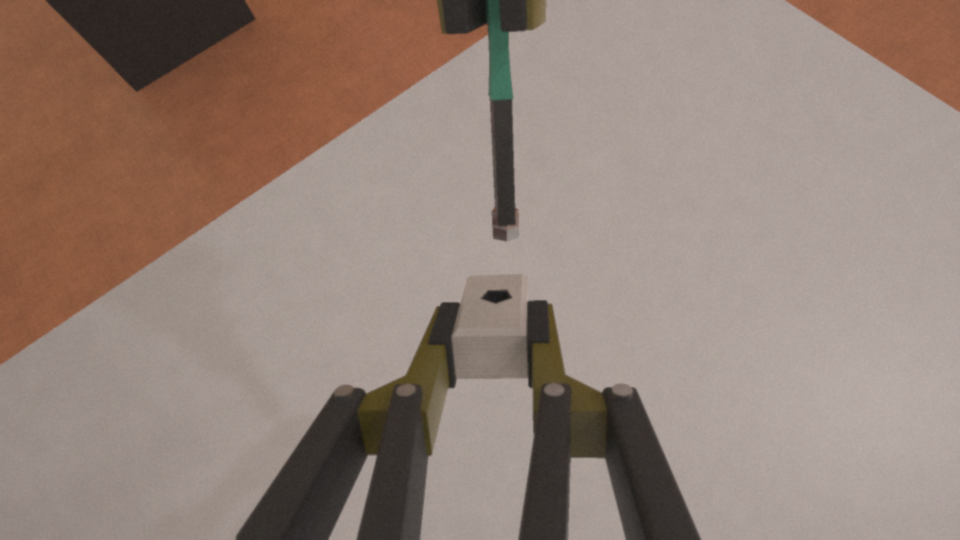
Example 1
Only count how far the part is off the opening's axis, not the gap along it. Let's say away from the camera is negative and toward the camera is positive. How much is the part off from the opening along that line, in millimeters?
-3.7 mm
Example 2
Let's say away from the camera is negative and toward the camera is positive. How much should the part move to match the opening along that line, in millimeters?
+3.7 mm
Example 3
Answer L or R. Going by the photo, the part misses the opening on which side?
R
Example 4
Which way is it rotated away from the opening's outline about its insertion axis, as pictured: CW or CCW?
CCW
